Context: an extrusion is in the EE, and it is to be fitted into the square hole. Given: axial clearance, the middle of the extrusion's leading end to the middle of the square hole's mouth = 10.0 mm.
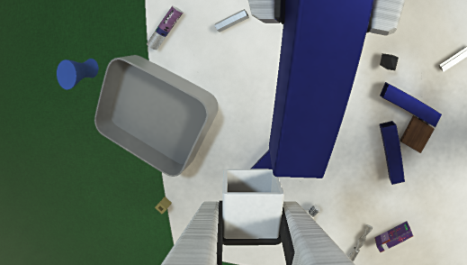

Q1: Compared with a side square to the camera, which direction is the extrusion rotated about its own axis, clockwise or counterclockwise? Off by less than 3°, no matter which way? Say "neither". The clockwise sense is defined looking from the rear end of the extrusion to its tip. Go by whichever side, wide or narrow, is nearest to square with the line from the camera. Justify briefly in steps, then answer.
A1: Across its tip, its midline runs from (270, 158) to (318, 160)
Square to the camera, that would run from (271, 153) to (319, 166)
So it's rolled about 18° counterclockwise
Answer: Counterclockwise

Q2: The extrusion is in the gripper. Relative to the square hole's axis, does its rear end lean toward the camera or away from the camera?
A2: Toward

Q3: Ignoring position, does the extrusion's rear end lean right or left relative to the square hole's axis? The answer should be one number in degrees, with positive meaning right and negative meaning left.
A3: +4

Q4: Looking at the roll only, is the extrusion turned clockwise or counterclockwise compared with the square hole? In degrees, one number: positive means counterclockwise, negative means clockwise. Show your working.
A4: Across its tip, its midline runs from (270, 158) to (318, 160)
Matched to the square hole, that would run from (270, 159) to (318, 160)
So it's rolled about 1° clockwise
Answer: -1

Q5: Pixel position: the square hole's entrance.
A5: (251, 180)

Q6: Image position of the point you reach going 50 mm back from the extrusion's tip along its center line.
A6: (320, 36)

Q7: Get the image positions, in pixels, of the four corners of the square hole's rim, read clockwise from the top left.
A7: (227, 170), (272, 170), (280, 192), (226, 192)

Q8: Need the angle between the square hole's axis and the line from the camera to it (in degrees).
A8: 64°

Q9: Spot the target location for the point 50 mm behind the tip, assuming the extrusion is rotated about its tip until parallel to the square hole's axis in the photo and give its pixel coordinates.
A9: (304, 31)

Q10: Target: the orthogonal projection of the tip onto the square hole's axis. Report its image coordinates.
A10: (252, 157)
